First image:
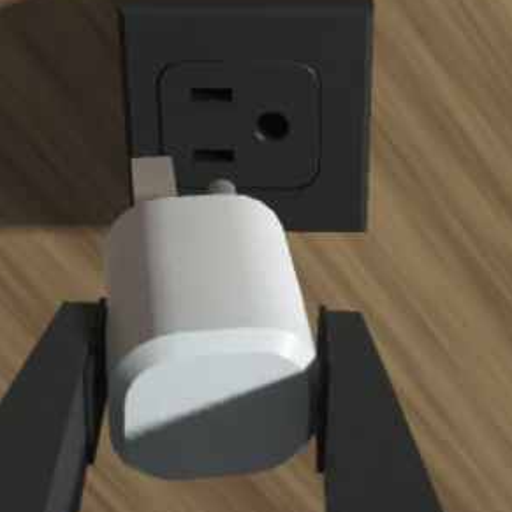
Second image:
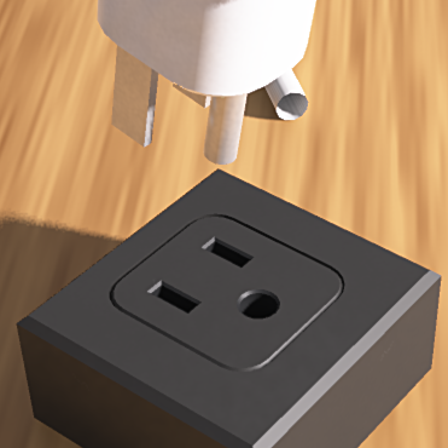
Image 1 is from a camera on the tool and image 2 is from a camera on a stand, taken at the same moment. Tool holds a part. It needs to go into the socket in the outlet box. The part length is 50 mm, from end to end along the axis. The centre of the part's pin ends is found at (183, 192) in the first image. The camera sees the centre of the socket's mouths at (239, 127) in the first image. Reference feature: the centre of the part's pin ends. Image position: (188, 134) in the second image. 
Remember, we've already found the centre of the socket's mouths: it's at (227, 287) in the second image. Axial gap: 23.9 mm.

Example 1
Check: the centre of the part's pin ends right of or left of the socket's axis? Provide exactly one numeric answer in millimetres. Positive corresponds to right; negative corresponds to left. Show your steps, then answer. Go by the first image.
Tip at (183, 192), socket at (239, 127)
Gap along the axis ≈ 23.9 mm
Pushed straight in, it lands at (195, 117)
Its miss has a component of 44.1 px left
Scale that way ≈ 5.56 px/mm
Offset = 44.1 / 5.56 = 7.9 mm
So: -7.9
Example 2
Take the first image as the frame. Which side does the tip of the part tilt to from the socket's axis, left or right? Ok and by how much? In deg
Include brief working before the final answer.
Tip at (183, 192)
50 mm back along its center line: (217, 416)
If it were straight, that would be at (146, 425)
The difference has a component of 69.3 px right
At about 8.26 px/mm, that's 69.3 / 8.26 = 8.4 mm
Its back end leans asin(8.4 / 50) = 10° that way, so its tip points left
So: left, 10°
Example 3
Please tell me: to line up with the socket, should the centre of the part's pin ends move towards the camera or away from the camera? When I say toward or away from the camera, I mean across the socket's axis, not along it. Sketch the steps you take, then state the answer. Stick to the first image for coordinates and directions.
The first image: tip at (183, 192), socket at (239, 127)
The second image: tip at (188, 134), socket at (227, 287)
Let g be the gap along the axis, d the offset away from the first image's camera, and s the offset to the right in the first image
s ≈ -7.9 mm
In the first image it looks 11.2 mm out along the axis: 0.51 g + 0.86 d + 0.03 s = 11.2
In the second image it looks 22.0 mm out along the axis: 0.74 g - 0.45 d - 0.5 s = 22.0
Solving: g = 23.9 mm, d = -0.9 mm
So: away
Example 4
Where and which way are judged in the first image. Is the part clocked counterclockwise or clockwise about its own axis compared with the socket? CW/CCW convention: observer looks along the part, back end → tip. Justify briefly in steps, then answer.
Across its tip, its midline runs from (132, 195) to (234, 189)
Matched to the socket, that would run from (132, 197) to (234, 188)
So it's rolled about 2° clockwise
So: clockwise
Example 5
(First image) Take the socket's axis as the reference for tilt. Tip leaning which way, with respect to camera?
Away from the camera.
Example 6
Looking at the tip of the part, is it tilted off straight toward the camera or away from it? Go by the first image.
Away
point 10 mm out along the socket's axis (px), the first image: (236, 156)
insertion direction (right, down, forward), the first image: [0.04, -0.41, 0.91]
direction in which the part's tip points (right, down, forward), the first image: [-0.14, -0.39, 0.91]
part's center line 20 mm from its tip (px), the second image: (203, 20)
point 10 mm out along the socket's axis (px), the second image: (225, 237)
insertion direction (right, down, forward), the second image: [-0.03, 0.73, 0.68]
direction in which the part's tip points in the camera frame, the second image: [-0.18, 0.66, 0.73]
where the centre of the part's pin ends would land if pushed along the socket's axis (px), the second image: (196, 260)
